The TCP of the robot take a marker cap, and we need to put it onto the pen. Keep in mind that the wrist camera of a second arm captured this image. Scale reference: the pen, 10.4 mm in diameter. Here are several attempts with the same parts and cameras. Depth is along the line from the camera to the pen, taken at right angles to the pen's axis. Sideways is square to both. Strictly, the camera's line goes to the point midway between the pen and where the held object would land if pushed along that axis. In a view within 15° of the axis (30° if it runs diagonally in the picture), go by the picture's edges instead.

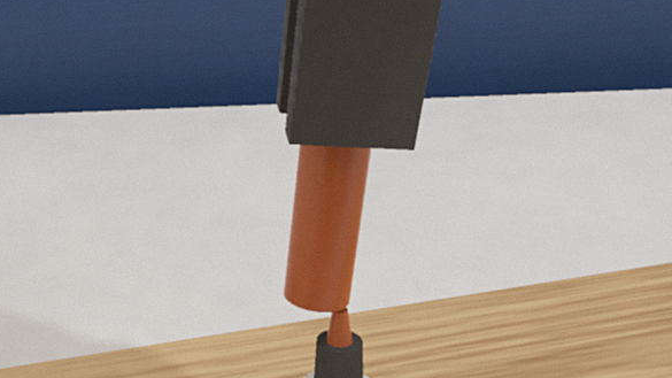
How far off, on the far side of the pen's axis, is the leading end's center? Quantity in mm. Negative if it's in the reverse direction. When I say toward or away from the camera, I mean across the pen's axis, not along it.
2
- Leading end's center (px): (316, 298)

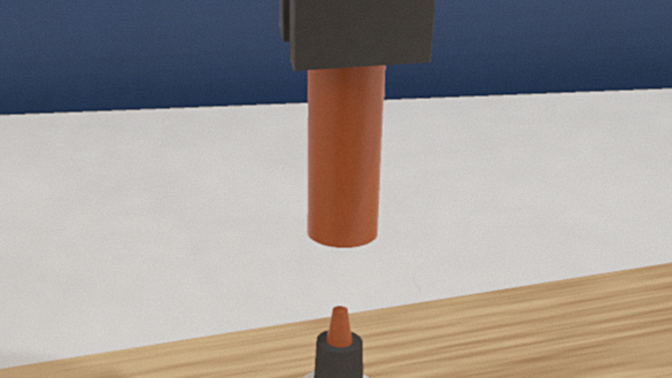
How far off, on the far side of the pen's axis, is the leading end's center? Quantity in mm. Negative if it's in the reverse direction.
0
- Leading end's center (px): (341, 234)

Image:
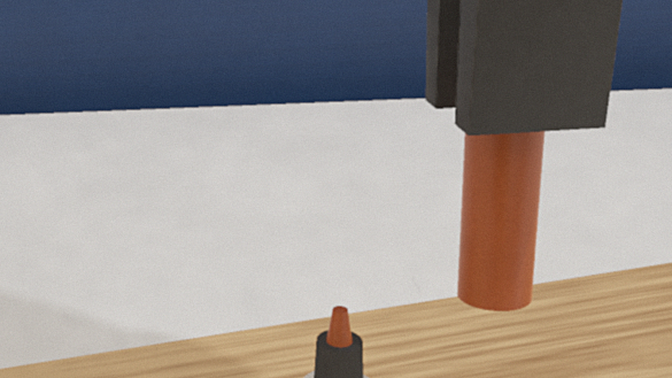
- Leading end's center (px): (493, 297)

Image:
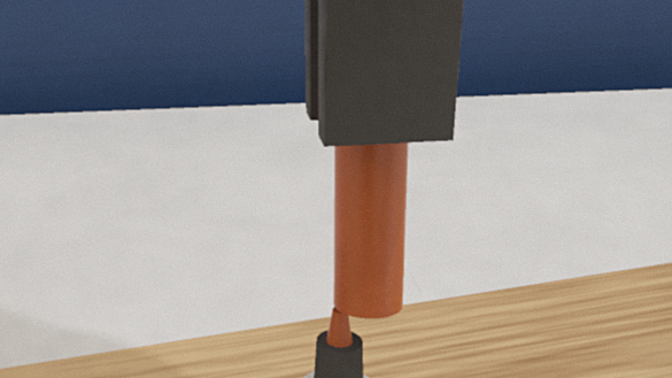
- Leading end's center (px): (367, 305)

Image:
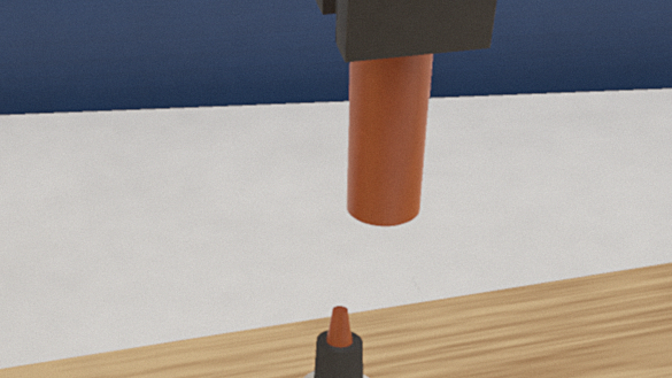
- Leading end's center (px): (382, 208)

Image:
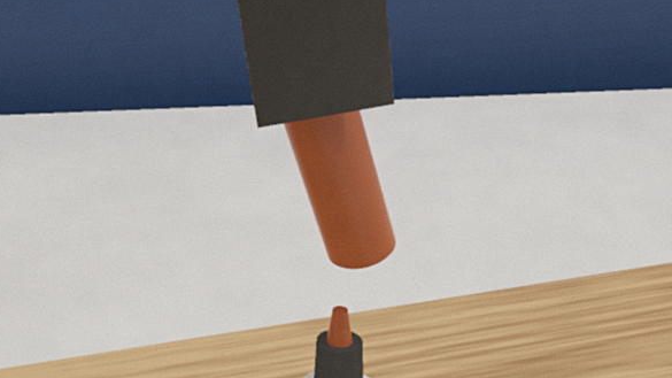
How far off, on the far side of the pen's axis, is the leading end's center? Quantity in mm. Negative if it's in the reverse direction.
2
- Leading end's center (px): (361, 247)

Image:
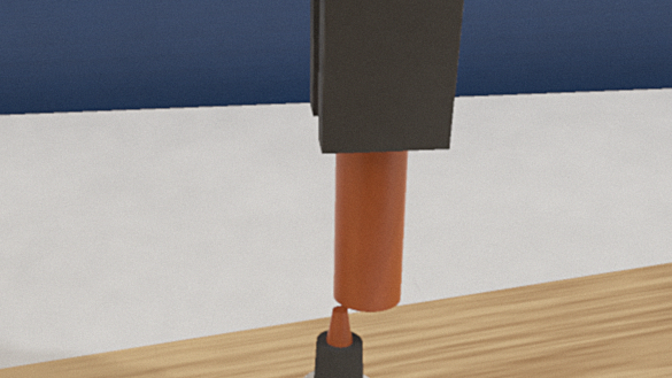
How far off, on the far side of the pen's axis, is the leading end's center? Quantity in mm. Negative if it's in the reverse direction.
5
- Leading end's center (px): (366, 297)

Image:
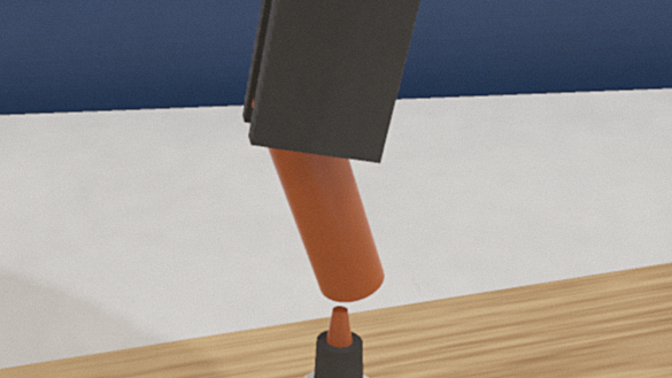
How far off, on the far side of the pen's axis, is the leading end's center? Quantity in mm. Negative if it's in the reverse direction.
6
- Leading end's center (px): (351, 280)
